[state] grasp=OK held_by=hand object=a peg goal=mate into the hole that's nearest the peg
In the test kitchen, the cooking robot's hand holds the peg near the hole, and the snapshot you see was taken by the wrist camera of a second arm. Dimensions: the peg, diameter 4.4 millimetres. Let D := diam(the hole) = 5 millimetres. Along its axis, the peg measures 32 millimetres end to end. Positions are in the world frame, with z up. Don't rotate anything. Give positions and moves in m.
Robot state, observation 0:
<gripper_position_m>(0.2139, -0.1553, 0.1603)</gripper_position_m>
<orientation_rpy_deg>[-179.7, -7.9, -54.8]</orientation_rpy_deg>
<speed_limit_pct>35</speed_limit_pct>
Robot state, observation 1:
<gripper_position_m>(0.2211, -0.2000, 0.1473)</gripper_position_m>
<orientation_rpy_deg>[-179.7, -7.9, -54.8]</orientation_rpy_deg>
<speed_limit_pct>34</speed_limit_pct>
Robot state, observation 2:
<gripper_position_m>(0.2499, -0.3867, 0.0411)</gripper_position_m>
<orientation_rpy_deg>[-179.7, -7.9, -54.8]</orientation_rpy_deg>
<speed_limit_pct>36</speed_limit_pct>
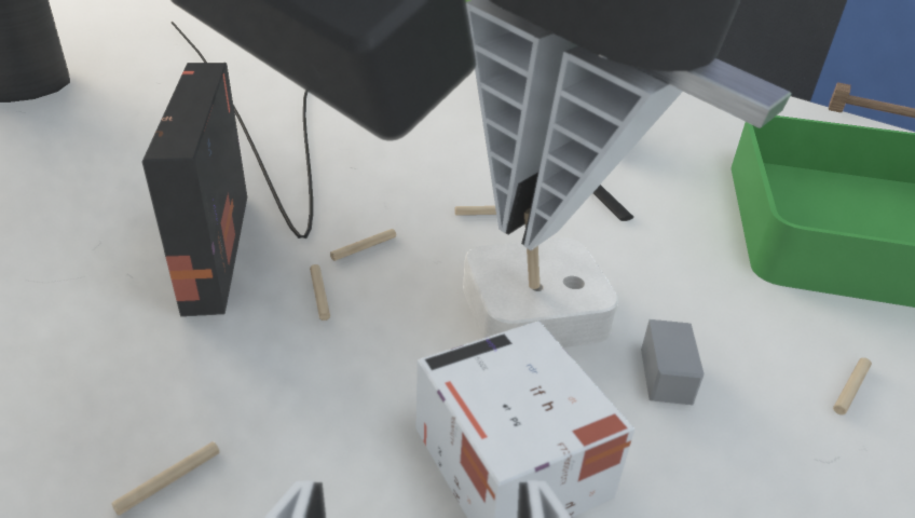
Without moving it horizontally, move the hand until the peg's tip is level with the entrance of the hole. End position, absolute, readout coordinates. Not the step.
(0.2499, -0.3867, 0.0397)
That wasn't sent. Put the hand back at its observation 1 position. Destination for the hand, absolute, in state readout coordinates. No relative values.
(0.2211, -0.2000, 0.1473)
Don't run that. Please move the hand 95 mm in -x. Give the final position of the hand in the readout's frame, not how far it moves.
(0.1549, -0.3867, 0.0411)
